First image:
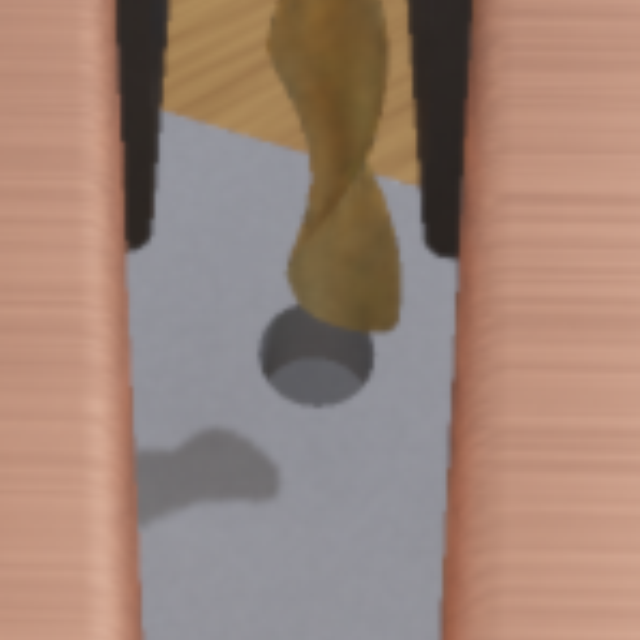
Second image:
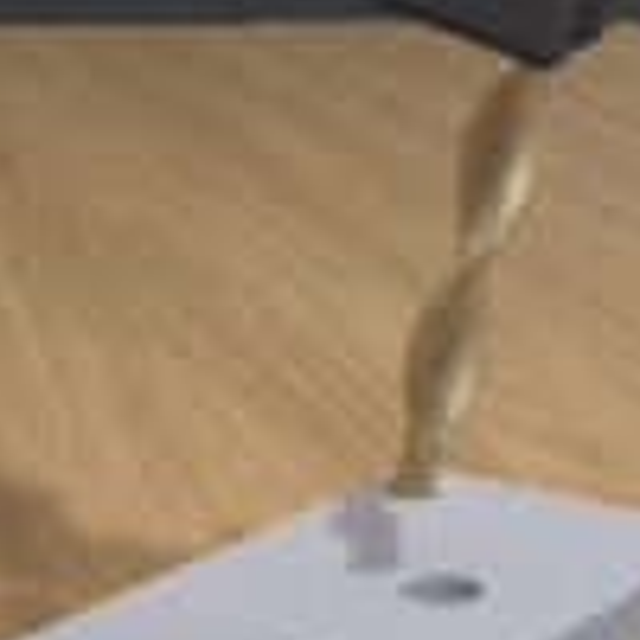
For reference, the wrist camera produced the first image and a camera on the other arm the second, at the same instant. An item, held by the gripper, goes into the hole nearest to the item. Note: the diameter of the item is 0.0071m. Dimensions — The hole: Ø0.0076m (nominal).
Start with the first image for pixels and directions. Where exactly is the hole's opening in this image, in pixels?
(316, 353)

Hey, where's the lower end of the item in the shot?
(346, 308)

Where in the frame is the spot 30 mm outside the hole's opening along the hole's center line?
(327, 81)

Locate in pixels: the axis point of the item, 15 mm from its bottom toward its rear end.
(333, 121)

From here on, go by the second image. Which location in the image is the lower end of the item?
(410, 492)

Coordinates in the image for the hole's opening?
(442, 590)

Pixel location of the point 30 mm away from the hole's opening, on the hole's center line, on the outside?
(438, 262)

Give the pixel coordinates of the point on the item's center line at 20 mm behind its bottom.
(468, 277)

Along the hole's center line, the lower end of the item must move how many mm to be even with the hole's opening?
9.6 mm

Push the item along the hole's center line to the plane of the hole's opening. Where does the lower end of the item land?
(412, 593)

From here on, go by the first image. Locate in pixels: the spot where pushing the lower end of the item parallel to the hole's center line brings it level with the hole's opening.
(342, 388)

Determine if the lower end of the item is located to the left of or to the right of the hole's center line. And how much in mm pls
Right, 1.8 mm

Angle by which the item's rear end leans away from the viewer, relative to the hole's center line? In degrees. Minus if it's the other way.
15

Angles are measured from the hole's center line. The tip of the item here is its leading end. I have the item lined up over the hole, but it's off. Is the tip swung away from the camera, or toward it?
Toward the camera.

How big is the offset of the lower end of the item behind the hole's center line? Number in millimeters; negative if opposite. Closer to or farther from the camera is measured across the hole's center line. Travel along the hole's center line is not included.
-2.3

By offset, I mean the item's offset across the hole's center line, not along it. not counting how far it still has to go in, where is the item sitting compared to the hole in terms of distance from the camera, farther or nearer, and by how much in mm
nearer, 2.3 mm
